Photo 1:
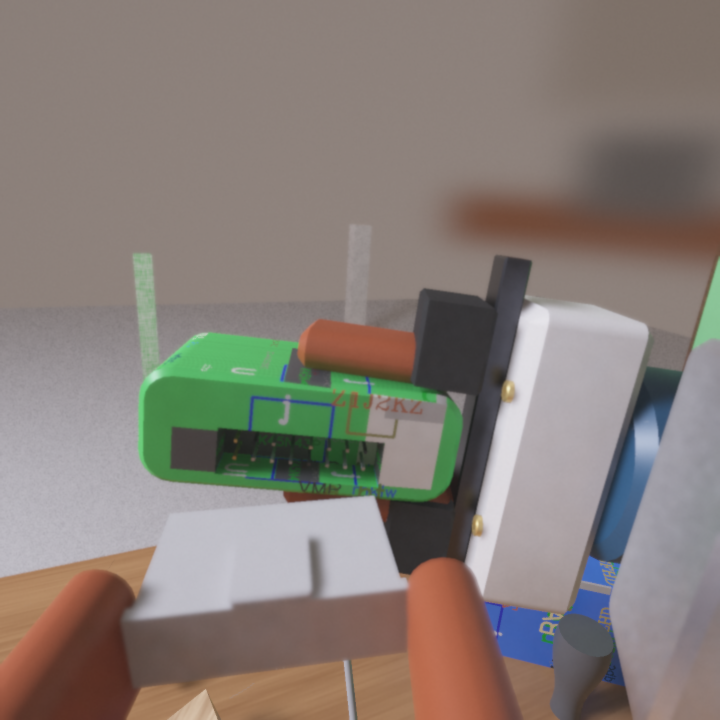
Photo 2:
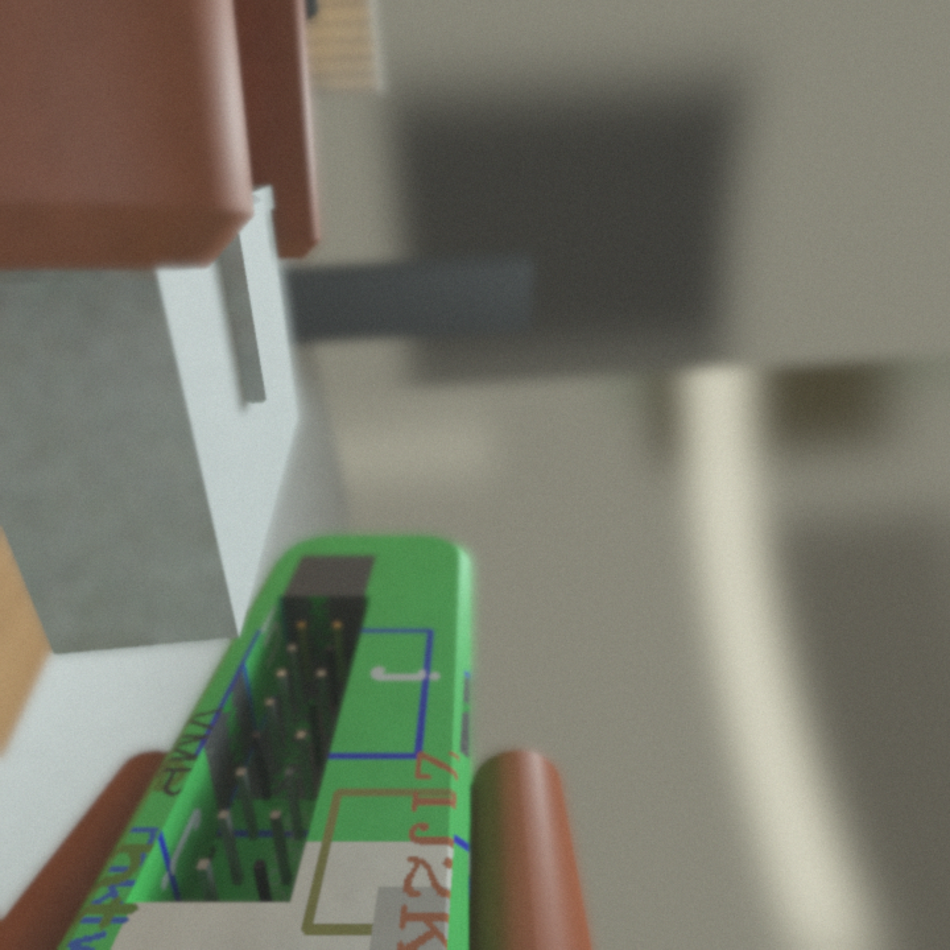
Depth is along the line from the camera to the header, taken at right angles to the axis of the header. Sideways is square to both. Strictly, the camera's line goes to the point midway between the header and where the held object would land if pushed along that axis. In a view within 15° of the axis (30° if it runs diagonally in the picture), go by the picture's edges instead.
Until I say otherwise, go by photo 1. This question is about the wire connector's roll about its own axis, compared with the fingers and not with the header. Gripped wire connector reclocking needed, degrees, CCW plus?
+2°

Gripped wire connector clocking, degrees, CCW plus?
-2°

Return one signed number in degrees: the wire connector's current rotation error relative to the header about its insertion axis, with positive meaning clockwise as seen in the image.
-8

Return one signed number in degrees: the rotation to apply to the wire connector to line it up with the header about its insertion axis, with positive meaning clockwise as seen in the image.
8

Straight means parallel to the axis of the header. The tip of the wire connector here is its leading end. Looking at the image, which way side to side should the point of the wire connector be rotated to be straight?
Right

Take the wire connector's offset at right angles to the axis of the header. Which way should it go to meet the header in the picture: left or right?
Right

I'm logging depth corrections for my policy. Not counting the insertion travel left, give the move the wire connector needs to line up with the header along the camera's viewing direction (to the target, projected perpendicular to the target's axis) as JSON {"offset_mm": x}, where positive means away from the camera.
{"offset_mm": -4.5}
